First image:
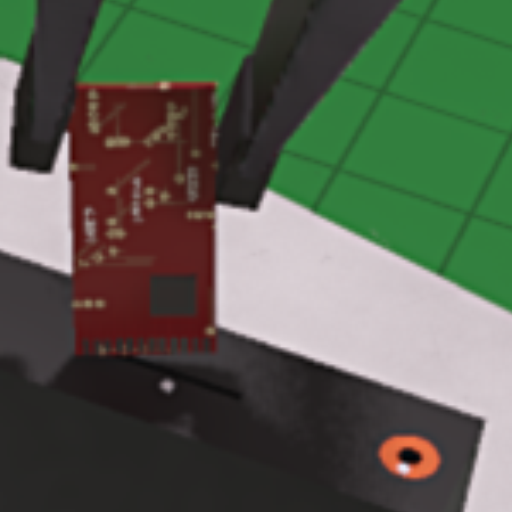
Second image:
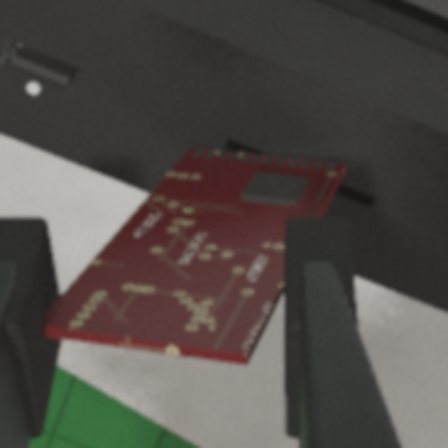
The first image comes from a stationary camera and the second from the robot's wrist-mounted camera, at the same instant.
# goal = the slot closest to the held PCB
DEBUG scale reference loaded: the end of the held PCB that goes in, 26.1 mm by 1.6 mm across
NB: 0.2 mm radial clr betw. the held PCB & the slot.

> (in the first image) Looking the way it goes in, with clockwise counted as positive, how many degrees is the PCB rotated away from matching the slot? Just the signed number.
-21

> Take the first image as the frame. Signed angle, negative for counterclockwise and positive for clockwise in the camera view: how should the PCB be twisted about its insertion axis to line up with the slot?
21°

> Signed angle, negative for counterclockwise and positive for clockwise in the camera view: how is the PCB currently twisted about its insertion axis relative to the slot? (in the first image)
-21°

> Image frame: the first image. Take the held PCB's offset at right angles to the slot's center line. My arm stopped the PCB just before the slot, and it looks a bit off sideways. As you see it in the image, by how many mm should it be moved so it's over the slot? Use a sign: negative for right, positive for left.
-5.7 mm

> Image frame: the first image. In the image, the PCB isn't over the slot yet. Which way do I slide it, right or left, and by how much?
Right, 5.7 mm

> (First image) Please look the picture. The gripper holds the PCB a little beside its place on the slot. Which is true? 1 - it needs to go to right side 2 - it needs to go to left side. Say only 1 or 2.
1

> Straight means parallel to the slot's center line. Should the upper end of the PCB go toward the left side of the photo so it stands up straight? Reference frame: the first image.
No

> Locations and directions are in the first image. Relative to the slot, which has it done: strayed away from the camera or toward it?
away

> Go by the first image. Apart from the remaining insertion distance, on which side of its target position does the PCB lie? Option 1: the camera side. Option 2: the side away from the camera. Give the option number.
2

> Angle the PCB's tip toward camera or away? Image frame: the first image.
away

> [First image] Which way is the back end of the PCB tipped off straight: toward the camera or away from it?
The back end is tipped away from the camera.
